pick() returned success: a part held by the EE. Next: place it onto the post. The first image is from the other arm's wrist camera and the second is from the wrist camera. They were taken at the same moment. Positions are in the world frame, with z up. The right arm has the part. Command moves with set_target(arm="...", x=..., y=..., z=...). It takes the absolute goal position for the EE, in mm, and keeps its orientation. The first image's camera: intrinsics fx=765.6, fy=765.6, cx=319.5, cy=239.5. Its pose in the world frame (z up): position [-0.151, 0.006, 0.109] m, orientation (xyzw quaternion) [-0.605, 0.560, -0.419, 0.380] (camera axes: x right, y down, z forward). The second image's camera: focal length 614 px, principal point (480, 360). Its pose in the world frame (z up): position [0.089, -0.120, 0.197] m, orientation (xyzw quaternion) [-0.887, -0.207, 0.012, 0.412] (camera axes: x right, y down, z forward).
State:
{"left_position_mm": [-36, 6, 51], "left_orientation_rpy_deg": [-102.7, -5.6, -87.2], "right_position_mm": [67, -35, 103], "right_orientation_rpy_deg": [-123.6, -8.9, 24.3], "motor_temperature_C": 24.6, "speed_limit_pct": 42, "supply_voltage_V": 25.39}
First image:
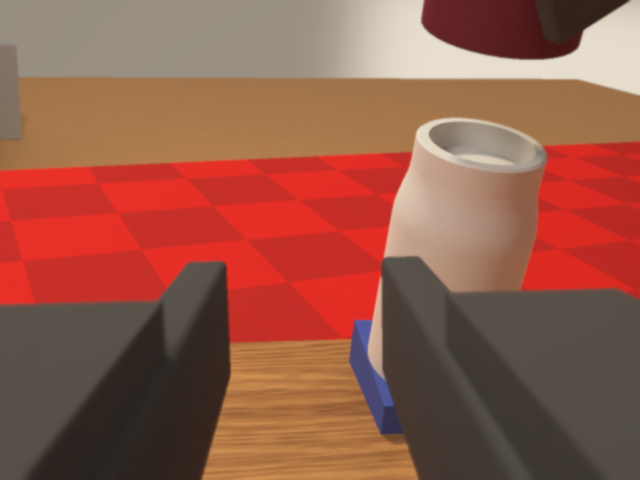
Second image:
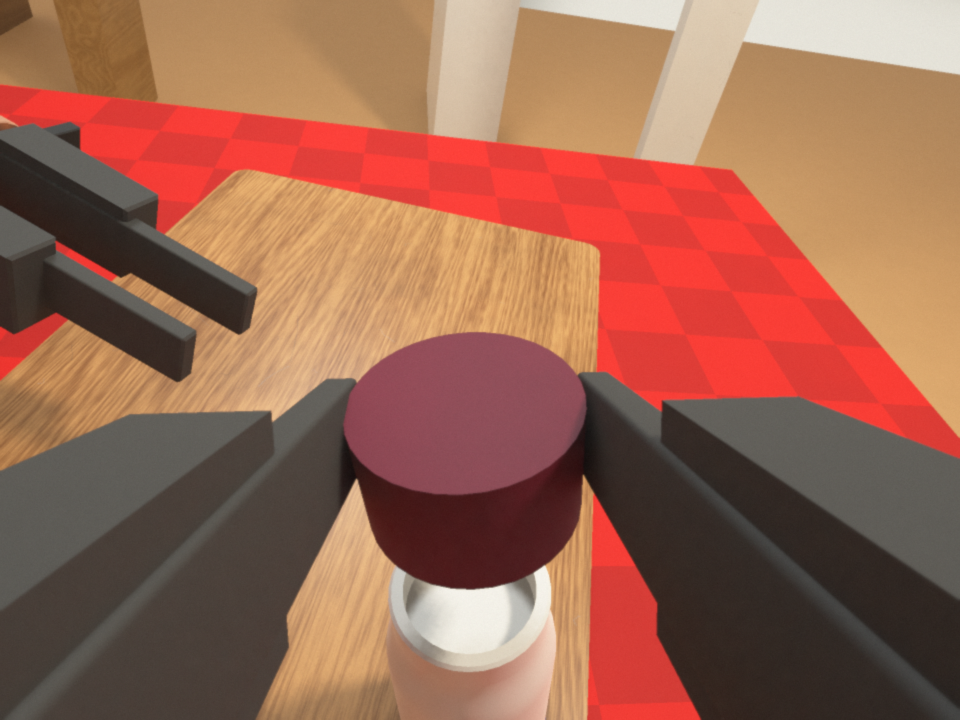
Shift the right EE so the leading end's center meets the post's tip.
set_target(arm="right", x=71, y=-36, z=70)
